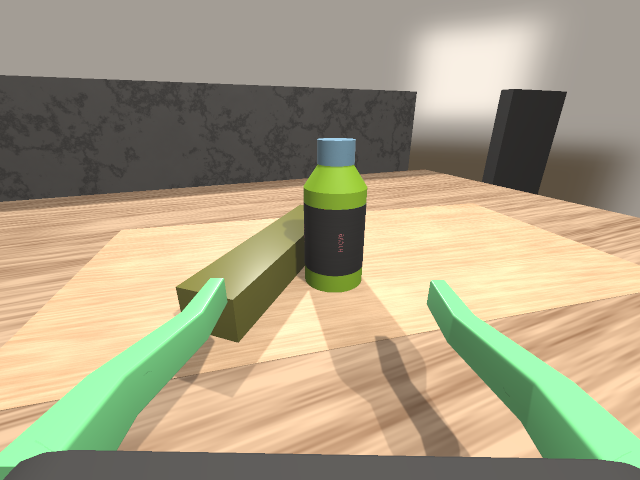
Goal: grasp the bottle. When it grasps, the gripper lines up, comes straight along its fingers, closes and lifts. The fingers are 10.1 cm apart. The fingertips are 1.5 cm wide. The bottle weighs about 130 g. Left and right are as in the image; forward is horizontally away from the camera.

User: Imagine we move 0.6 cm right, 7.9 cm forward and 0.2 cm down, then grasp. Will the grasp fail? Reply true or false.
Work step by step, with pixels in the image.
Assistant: Open fingertips: (265, 235) and (401, 236)
Their height above the table: 4.7 cm
Way in: clear.
The fingers overlap it by 0.3 cm from their tips.
They meet a corner or a slope.
That's too steep for friction to hold.
Answer: true

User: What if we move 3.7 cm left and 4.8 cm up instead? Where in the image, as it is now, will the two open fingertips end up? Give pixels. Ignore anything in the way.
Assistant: (128, 196) and (359, 197)

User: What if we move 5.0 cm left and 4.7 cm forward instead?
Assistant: (169, 250) and (325, 252)
